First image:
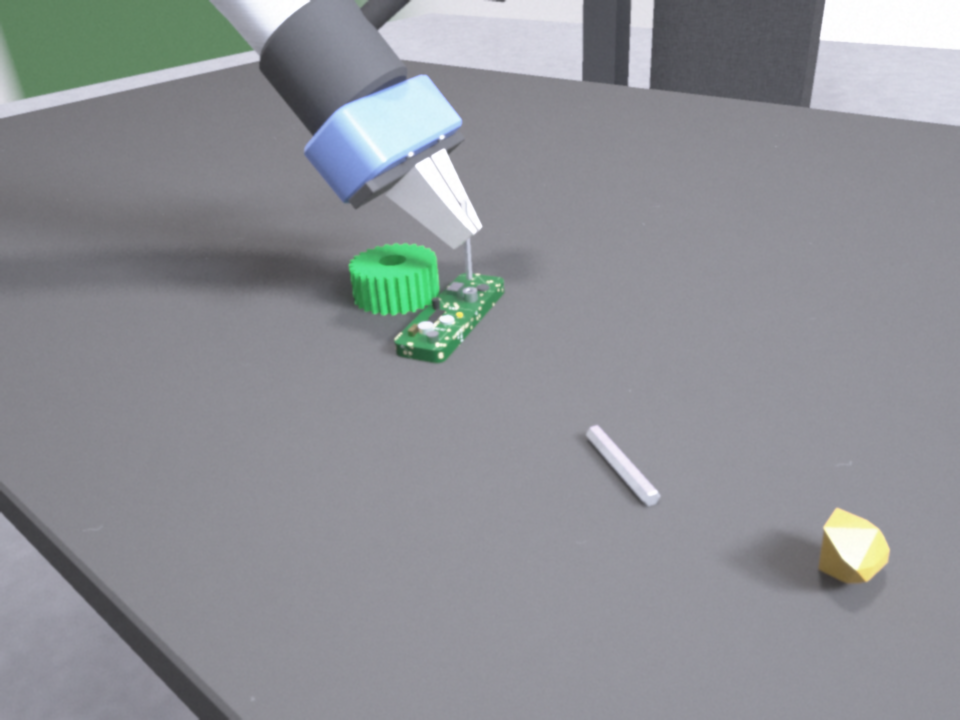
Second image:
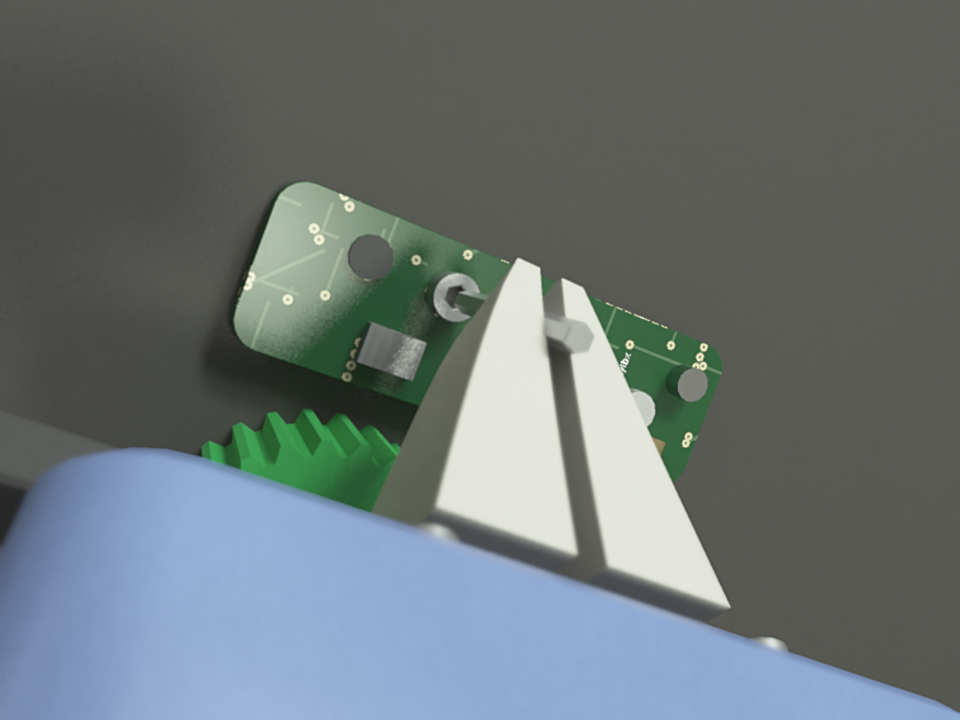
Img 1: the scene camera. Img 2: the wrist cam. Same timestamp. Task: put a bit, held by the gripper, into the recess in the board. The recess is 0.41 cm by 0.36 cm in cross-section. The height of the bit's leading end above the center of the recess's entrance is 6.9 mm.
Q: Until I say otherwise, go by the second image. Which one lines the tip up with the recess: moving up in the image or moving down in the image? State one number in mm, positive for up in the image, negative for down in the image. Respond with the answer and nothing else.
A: 0.2
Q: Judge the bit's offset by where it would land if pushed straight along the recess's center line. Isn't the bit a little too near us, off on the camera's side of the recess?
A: Yes
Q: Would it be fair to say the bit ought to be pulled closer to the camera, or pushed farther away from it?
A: pushed
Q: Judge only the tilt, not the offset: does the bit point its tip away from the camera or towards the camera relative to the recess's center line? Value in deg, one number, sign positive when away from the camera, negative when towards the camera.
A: 1
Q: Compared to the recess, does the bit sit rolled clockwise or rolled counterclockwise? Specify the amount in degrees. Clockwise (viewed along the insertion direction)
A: 2 degrees clockwise
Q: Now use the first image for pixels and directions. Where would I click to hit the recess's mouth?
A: (469, 290)
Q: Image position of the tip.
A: (469, 278)
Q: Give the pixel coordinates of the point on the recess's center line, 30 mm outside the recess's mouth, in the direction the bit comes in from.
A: (466, 241)
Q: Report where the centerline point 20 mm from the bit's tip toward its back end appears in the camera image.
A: (467, 245)
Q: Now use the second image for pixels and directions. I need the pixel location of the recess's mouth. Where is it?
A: (457, 297)
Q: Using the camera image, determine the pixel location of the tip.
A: (465, 301)
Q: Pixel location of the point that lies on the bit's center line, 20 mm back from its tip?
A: (505, 314)
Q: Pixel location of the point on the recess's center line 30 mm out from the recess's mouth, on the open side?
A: (520, 318)
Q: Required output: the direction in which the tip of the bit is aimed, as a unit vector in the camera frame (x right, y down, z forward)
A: [-0.29, -0.15, 0.94]
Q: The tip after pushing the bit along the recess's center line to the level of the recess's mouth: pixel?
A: (453, 297)
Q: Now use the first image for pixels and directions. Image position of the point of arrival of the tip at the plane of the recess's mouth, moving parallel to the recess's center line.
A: (469, 290)
